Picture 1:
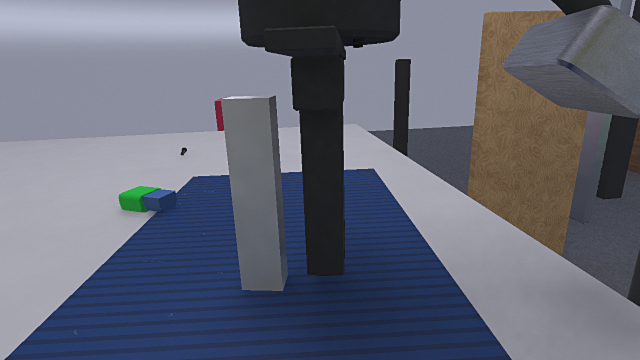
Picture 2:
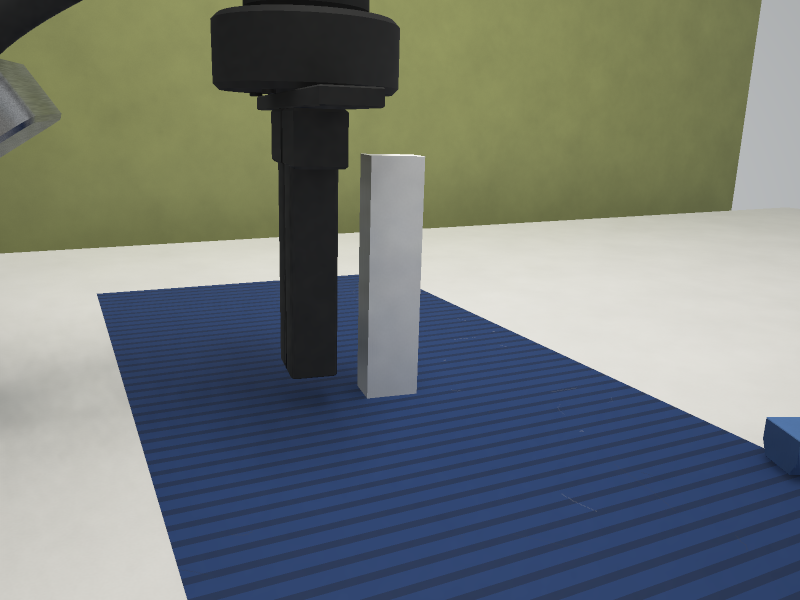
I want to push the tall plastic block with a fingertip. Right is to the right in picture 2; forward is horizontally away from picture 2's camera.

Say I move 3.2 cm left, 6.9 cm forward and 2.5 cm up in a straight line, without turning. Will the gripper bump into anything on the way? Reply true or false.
false
